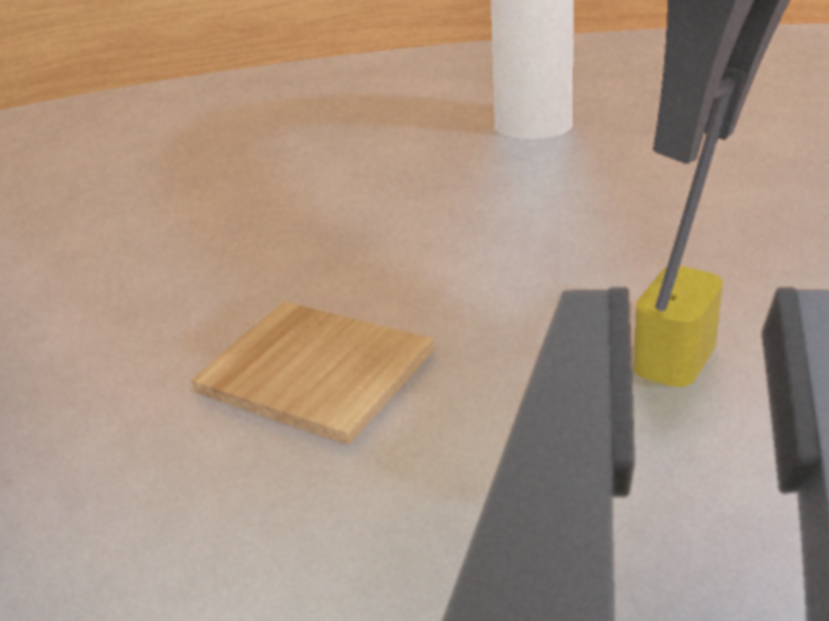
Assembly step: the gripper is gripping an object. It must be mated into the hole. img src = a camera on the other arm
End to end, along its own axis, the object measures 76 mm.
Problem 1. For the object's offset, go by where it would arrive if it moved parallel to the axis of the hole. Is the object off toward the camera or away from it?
toward
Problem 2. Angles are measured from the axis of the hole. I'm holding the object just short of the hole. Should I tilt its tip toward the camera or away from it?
Away from the camera.
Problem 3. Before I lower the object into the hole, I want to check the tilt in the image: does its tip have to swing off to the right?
Yes
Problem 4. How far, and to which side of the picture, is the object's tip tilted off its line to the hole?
12° to the left
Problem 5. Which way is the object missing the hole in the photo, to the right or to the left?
It's missing it to the left.
